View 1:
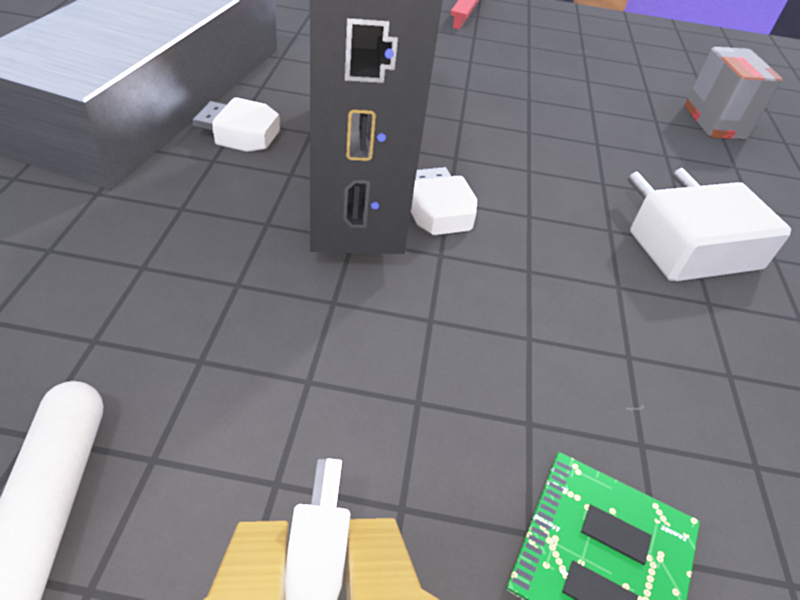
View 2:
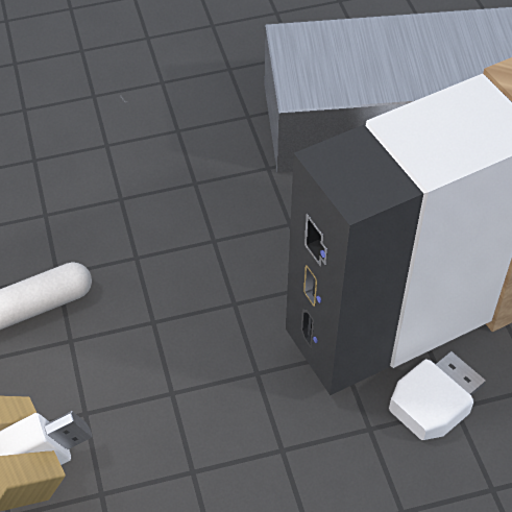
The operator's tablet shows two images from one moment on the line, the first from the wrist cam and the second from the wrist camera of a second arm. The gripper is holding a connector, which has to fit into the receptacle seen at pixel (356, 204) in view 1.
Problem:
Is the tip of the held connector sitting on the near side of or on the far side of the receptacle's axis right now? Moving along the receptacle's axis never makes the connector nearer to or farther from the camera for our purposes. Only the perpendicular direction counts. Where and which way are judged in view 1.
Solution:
far side
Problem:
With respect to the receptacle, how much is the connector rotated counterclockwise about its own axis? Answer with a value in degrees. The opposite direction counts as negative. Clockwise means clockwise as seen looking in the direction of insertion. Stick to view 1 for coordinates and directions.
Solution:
0
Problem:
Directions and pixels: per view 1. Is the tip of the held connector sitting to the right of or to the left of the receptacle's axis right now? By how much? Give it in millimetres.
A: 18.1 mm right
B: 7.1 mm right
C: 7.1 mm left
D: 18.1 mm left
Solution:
C
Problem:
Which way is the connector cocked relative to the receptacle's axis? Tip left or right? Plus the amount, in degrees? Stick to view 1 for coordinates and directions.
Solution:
right, 8°
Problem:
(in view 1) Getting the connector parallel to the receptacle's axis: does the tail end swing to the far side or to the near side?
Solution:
near side
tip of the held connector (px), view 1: (329, 464)
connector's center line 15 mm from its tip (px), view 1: (318, 545)
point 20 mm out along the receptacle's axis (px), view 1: (358, 254)
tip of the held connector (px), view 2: (81, 422)
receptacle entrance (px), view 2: (307, 326)
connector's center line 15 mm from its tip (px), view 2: (37, 445)
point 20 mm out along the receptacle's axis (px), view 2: (249, 353)
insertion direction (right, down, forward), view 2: [0.89, -0.37, 0.25]
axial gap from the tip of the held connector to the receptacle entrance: 73.1 mm
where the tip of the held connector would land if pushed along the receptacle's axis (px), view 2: (295, 325)
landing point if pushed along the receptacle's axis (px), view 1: (330, 226)
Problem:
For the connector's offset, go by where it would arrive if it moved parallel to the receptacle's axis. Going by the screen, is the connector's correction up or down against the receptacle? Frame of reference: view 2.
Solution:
The correction is down on the screen.
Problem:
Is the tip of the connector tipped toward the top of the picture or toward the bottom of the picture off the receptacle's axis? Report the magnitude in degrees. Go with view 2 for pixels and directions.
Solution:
up, 3°
